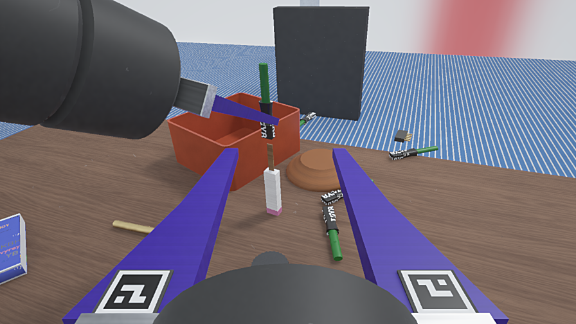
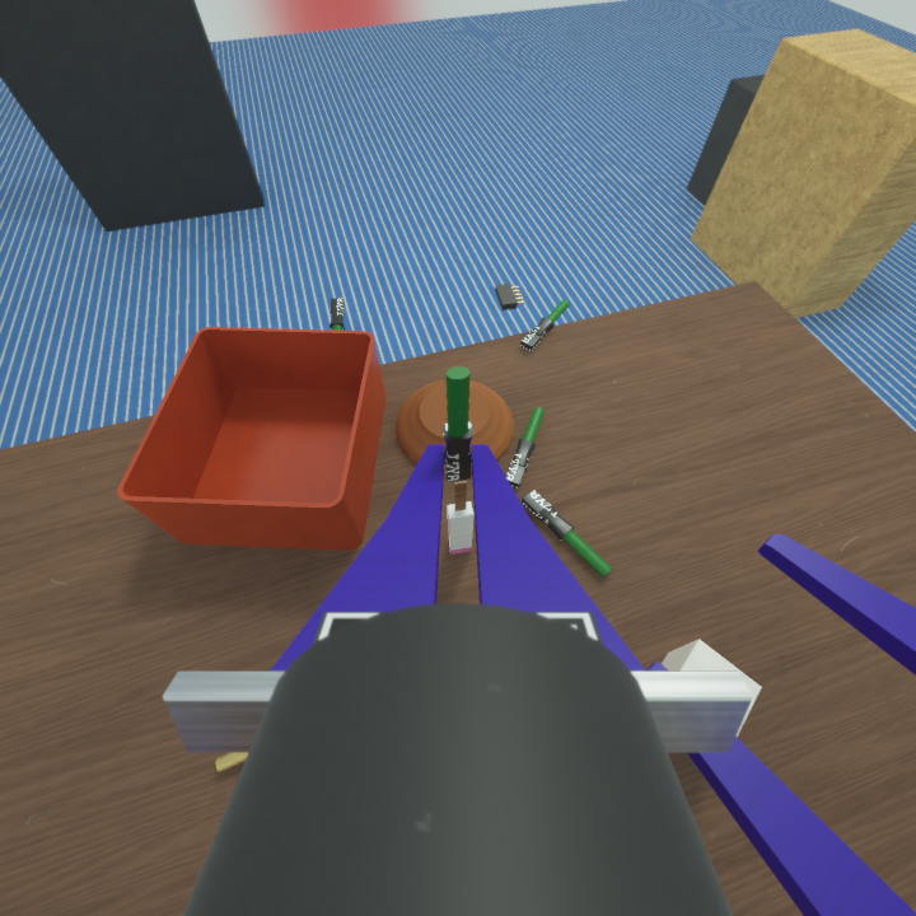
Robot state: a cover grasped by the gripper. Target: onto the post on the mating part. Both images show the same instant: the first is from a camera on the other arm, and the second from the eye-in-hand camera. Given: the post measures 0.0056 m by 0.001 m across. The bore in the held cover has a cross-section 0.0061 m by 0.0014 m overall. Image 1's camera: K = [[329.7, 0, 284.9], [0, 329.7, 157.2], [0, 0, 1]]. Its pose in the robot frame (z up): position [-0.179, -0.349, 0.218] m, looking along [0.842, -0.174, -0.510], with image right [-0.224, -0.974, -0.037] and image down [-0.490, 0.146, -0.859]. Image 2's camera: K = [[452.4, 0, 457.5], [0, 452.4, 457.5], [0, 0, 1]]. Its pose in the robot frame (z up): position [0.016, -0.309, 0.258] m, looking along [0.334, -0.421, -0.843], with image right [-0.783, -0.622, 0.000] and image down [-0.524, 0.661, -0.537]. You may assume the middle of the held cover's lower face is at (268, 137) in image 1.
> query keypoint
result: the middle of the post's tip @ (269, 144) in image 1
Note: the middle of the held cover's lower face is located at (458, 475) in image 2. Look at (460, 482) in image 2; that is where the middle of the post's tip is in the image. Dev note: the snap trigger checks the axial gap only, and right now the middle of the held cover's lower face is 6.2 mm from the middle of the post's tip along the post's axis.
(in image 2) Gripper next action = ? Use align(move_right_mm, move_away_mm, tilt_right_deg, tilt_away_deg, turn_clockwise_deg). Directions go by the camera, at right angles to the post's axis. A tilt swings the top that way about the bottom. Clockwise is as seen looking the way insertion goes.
align(1.2, -0.1, 0, 0, -1)

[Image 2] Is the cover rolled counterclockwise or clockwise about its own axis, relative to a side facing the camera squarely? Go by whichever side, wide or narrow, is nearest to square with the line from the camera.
Counterclockwise

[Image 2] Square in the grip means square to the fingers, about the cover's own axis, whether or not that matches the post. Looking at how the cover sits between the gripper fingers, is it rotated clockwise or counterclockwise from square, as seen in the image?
Counterclockwise

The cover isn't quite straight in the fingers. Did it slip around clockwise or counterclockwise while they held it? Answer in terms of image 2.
It slipped around counterclockwise, 10 degrees.
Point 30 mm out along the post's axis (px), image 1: (267, 112)
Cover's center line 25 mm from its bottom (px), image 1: (266, 111)
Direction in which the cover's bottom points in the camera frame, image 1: [0.04, 0.86, 0.51]
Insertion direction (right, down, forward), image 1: [0.04, 0.86, 0.51]
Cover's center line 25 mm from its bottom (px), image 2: (458, 443)
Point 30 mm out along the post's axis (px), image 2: (460, 445)
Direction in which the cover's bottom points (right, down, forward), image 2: [0.00, 0.54, 0.84]
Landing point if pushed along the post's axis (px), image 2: (458, 482)
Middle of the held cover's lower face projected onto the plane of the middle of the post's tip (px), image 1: (268, 143)
